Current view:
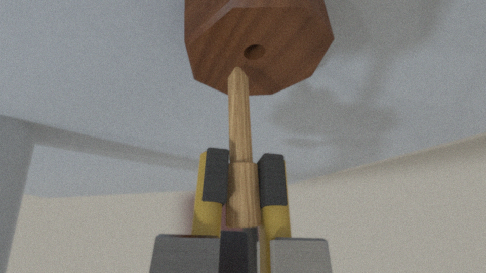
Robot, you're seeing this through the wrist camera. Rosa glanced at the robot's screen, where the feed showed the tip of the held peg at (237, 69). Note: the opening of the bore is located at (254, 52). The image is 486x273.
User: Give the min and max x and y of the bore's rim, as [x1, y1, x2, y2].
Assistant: [243, 44, 265, 59]
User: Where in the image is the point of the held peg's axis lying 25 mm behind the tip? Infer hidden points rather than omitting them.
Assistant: (239, 111)
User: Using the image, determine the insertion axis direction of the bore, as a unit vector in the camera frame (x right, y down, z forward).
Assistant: [-0.09, -0.94, 0.33]
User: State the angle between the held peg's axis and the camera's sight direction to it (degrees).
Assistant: 53.7
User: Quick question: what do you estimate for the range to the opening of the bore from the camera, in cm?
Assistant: 12.2 cm
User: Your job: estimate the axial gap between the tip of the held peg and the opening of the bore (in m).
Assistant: 0.006
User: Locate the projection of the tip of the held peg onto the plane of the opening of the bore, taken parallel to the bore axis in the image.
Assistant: (236, 59)
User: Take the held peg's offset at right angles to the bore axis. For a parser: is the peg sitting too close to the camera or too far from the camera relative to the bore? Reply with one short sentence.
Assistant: It is too far from the camera.
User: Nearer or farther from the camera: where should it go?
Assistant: nearer
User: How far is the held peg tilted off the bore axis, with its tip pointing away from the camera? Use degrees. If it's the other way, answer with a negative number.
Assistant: 0.5
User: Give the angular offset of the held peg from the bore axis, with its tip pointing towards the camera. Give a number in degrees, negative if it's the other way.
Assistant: -0.5
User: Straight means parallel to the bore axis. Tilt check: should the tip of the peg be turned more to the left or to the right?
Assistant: left
